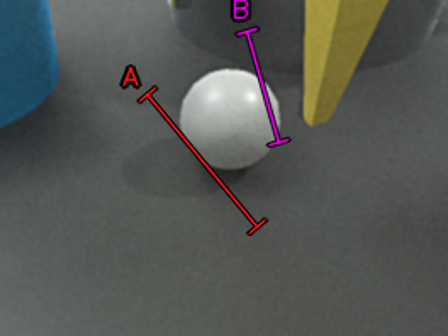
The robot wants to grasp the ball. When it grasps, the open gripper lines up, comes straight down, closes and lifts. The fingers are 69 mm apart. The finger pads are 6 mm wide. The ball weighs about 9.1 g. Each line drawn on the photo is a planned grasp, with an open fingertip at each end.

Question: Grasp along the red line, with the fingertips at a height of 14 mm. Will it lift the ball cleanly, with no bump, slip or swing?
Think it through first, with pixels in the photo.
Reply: Open fingertips: (147, 94) and (257, 226)
Way in: clear.
The fingers overlap it by 8 mm from their tips.
They only catch its edge, so the first finger pushes it aside.
Answer: No.
